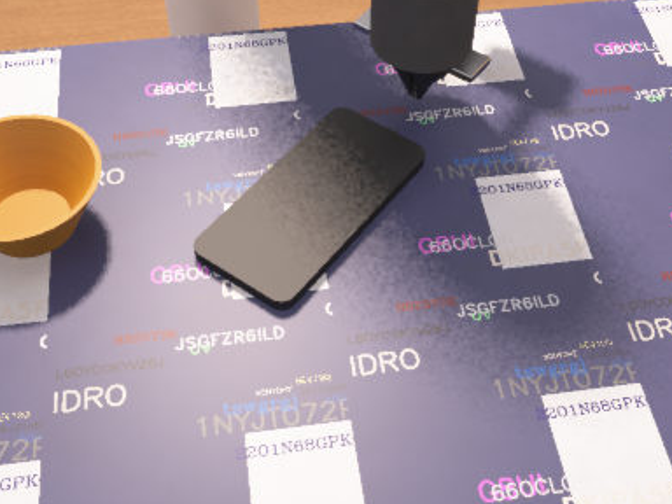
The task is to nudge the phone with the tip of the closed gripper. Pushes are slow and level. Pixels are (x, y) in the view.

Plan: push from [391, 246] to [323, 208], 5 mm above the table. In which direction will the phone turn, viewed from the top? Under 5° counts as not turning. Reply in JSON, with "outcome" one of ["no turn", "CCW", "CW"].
{"outcome": "no turn"}
